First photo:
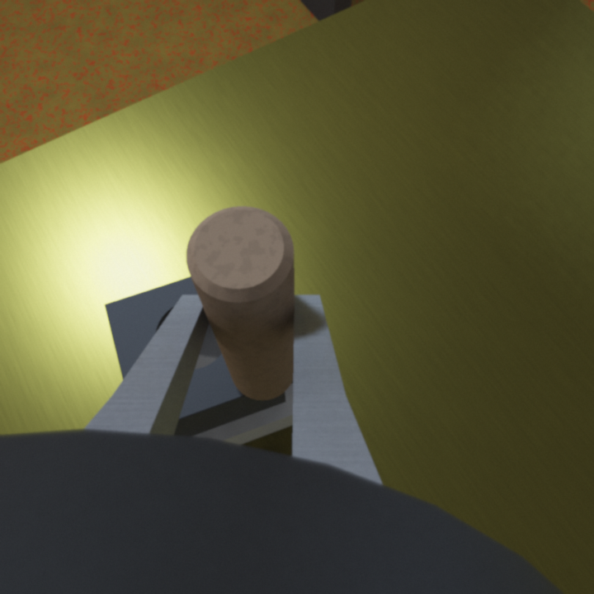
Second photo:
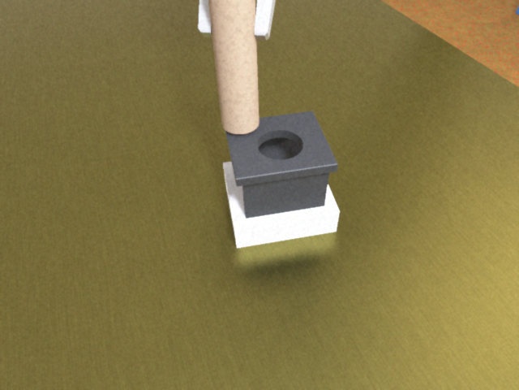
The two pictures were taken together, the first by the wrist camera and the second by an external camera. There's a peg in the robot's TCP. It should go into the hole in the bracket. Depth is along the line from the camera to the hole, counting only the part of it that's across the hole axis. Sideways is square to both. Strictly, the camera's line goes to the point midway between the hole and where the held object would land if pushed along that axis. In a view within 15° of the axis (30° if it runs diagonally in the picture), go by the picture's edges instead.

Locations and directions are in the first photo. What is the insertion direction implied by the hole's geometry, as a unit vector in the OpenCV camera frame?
[0.00, 0.43, 0.90]

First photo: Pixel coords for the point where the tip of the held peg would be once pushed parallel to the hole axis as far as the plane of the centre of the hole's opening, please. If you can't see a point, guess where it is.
[263, 370]

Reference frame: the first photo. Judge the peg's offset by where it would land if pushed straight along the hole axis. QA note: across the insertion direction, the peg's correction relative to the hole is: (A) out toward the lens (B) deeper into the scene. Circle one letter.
B

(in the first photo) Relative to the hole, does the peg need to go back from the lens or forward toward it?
Back from the lens, 21 mm.

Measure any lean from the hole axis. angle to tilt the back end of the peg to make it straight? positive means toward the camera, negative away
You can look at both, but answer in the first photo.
-1.6°

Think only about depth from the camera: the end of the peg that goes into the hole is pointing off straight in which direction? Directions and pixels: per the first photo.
Away from the camera

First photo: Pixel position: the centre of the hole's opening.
[192, 334]

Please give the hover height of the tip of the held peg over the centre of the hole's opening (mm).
0

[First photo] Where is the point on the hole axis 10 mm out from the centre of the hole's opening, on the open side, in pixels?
[187, 323]

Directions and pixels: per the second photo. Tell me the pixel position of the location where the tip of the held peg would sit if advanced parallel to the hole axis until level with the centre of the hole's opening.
[240, 126]

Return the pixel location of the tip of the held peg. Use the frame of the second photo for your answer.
[240, 125]

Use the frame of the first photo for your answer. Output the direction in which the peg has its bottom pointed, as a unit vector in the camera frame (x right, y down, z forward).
[0.00, 0.40, 0.92]

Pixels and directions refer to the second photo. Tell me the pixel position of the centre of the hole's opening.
[280, 144]

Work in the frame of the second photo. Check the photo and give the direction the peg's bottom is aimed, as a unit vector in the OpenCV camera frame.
[0.02, 0.70, 0.71]

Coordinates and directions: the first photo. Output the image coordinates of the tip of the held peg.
[263, 369]

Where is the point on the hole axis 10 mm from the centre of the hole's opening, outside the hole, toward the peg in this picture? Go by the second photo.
[280, 130]

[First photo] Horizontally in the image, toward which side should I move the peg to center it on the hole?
The left.

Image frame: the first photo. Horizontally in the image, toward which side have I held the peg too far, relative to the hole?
The right.
